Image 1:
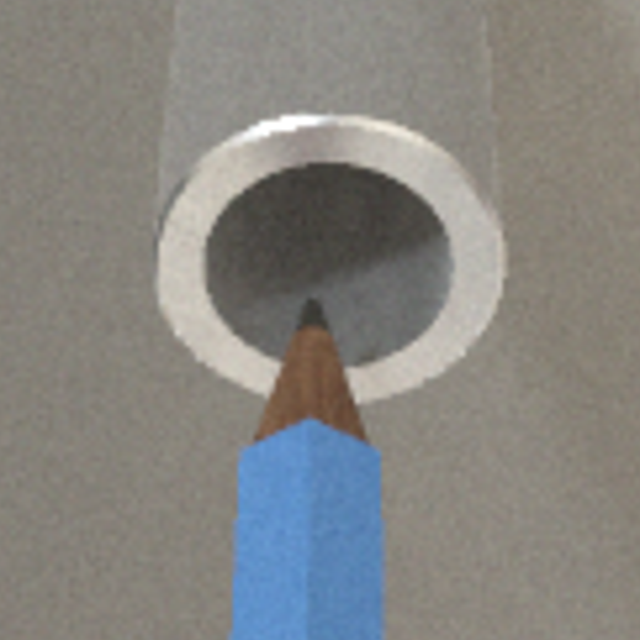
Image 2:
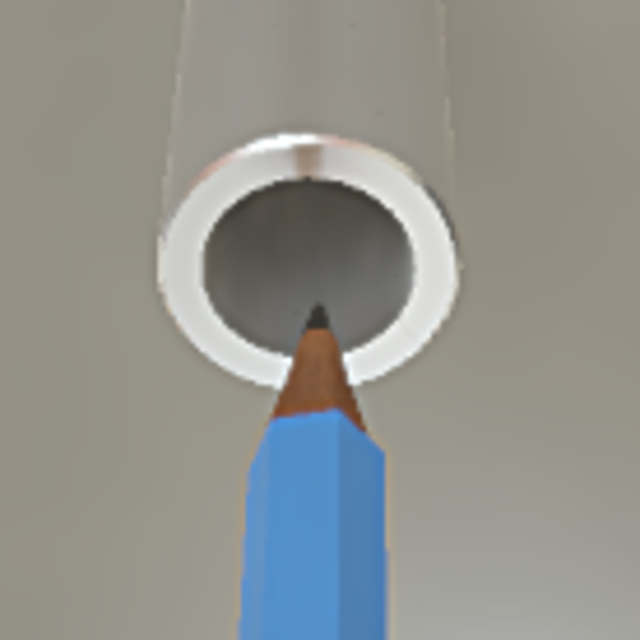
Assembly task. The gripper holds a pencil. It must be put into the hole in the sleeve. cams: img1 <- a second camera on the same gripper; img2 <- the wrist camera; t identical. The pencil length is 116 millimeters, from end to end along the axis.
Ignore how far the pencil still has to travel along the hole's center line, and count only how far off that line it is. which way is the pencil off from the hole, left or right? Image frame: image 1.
left
